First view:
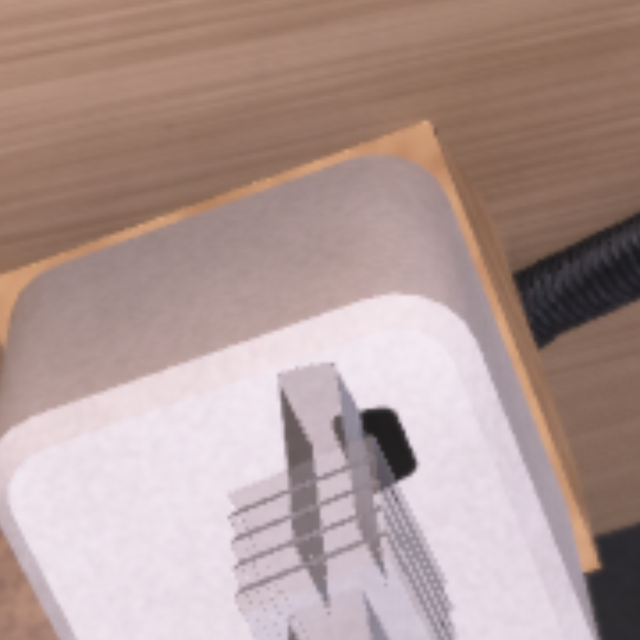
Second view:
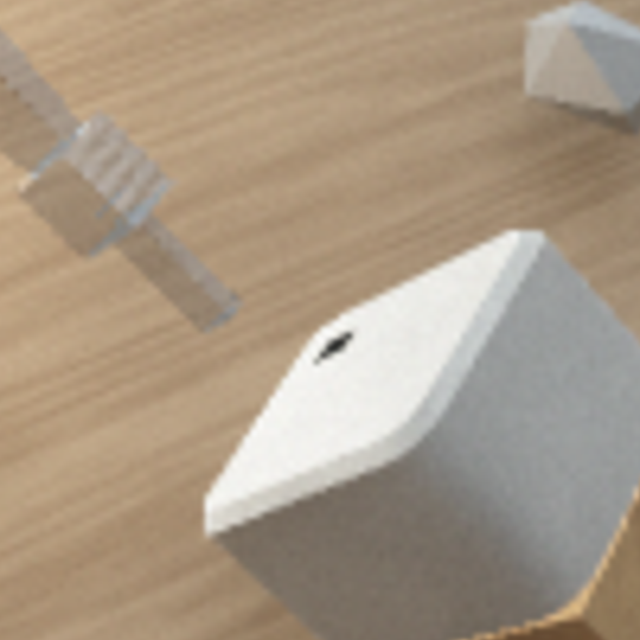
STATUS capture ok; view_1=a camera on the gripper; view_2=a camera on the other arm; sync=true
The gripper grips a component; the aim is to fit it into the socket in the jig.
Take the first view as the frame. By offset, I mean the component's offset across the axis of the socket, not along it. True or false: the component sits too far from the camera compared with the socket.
False

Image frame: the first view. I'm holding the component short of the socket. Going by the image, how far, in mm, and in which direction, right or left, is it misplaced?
3 mm, left

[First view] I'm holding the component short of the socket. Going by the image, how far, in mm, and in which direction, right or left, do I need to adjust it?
3 mm, right

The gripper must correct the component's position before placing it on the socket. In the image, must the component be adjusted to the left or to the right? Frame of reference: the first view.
To the right
